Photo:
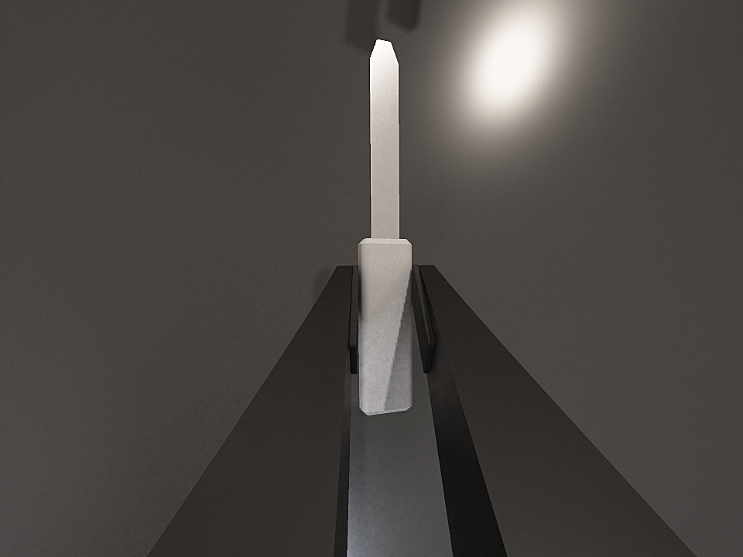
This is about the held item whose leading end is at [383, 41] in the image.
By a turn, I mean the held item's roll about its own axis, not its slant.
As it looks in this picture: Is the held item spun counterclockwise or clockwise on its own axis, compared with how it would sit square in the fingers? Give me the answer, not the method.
clockwise
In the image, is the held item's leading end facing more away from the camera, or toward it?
away
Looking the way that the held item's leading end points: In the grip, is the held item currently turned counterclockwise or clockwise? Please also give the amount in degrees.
clockwise, 15 deg
